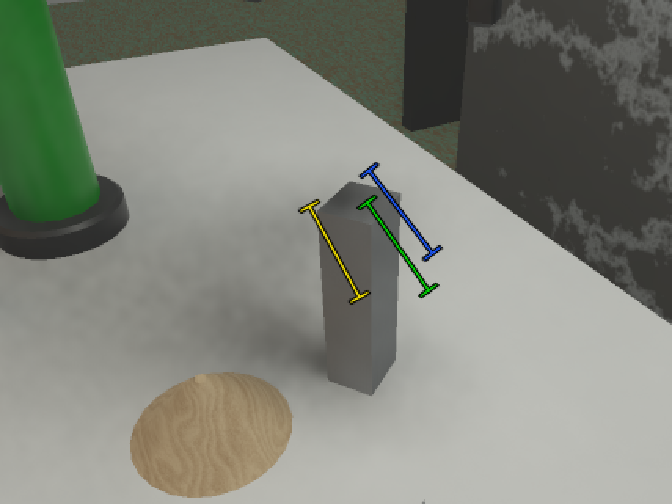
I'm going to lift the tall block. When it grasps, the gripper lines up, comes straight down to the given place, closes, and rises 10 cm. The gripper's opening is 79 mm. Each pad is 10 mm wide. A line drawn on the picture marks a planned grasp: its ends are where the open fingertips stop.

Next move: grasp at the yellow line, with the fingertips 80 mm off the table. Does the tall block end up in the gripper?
No.
